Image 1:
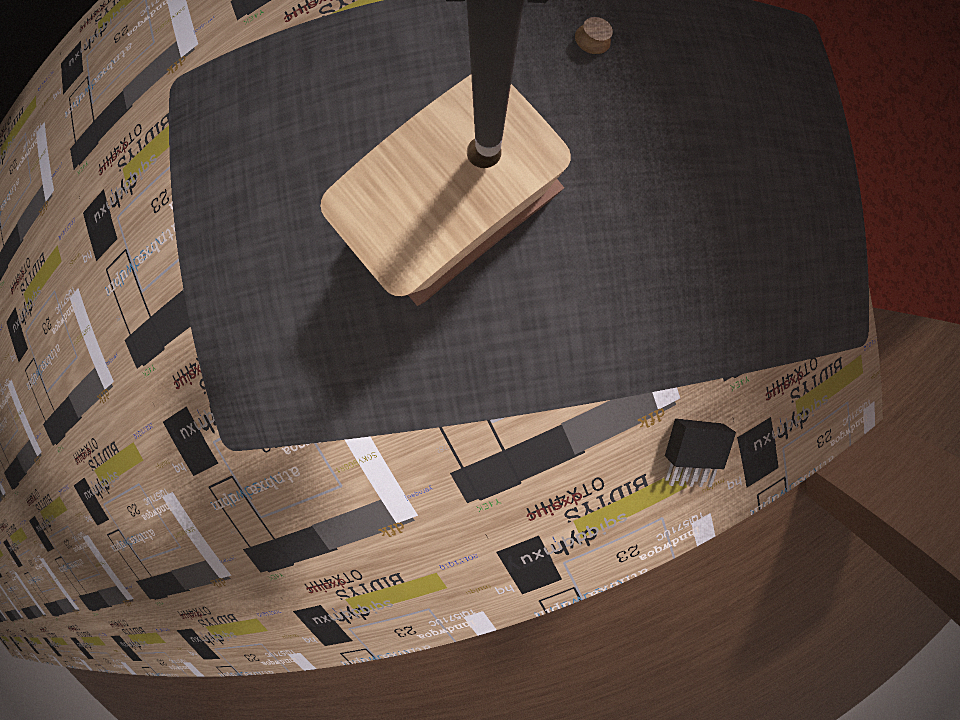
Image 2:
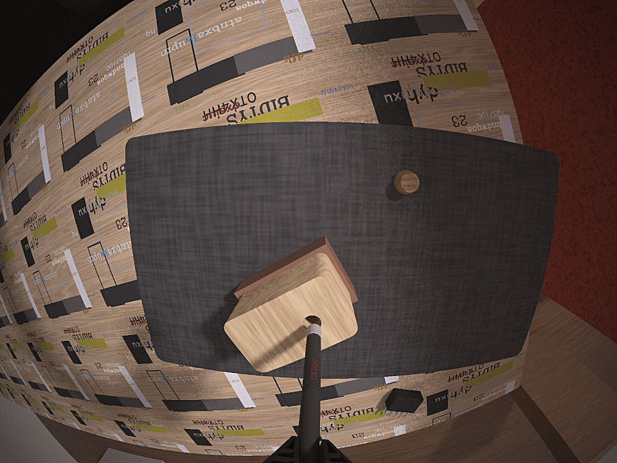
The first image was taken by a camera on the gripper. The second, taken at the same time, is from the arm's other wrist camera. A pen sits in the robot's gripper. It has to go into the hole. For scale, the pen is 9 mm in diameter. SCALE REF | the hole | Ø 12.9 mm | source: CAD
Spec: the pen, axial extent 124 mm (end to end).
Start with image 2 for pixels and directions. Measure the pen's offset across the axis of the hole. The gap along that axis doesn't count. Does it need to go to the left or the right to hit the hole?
left
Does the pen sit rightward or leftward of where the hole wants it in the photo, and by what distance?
Rightward, 1.5 mm
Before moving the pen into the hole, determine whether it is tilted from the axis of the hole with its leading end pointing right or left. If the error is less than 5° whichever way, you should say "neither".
neither
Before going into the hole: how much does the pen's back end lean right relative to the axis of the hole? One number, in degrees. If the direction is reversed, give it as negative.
0
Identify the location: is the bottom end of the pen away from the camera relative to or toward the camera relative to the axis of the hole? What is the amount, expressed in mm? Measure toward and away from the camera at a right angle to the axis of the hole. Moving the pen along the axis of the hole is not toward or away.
toward, 0.2 mm
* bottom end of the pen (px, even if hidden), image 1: (488, 145)
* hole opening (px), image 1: (484, 151)
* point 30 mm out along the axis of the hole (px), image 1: (485, 125)
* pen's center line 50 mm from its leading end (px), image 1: (491, 88)
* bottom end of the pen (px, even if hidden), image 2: (314, 328)
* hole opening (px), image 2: (312, 323)
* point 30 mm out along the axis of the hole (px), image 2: (311, 348)
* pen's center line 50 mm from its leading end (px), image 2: (311, 379)
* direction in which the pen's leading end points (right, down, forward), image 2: [0.04, -0.21, 0.98]
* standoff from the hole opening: 7.3 mm
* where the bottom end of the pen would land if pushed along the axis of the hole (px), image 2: (314, 323)
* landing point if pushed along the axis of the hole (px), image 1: (487, 150)
